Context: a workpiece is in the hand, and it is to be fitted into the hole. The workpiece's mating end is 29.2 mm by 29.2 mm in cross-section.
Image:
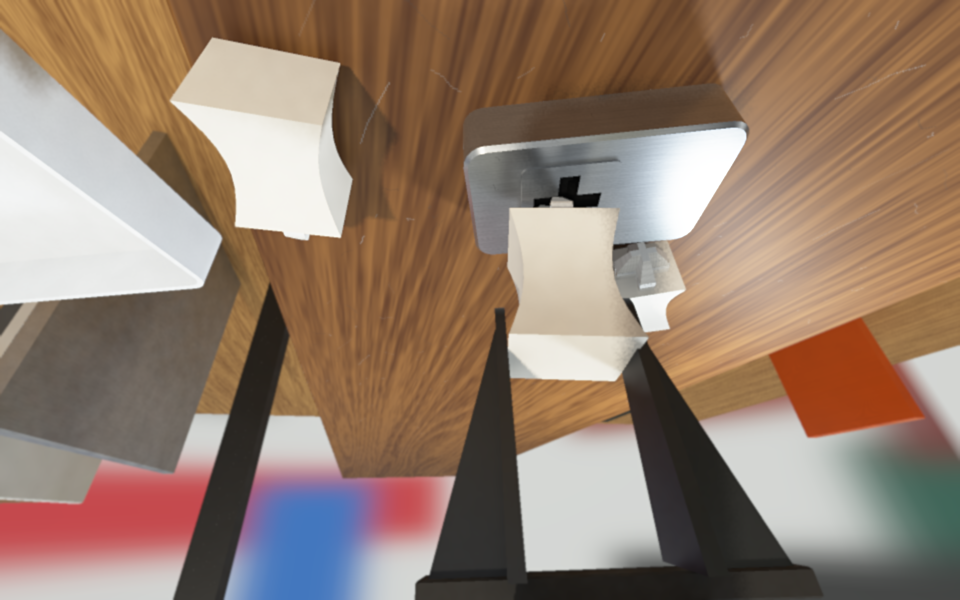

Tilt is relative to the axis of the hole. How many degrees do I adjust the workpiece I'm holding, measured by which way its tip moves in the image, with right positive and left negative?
-4°
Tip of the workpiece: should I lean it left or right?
Left.
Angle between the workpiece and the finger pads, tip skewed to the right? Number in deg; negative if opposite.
5
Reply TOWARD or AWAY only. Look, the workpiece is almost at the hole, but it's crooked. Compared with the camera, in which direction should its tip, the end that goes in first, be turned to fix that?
TOWARD
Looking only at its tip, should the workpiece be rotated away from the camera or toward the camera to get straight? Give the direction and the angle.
Toward the camera, 3°
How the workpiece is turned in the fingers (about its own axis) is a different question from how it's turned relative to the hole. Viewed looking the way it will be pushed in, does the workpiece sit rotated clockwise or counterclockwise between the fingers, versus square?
clockwise
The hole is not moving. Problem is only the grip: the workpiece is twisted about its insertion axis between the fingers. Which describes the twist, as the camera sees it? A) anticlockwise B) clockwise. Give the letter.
B
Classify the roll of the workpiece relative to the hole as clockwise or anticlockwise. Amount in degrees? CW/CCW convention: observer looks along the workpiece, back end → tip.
3° clockwise
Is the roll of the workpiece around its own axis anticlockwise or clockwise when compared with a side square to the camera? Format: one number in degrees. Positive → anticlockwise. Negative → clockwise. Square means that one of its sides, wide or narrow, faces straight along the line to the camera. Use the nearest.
-11
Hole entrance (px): [566, 202]
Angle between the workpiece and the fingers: 5°
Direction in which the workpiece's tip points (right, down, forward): [0.05, -0.85, 0.53]
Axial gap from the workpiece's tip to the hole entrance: 3 mm
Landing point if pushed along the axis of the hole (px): [553, 203]
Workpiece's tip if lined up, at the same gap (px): [567, 208]
